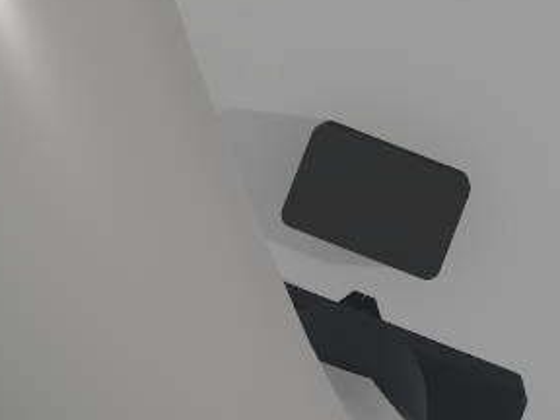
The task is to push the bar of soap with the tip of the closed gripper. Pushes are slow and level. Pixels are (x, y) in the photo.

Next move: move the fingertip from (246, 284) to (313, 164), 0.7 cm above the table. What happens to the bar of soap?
It slides, and turns clockwise by about 30° (seen from above).
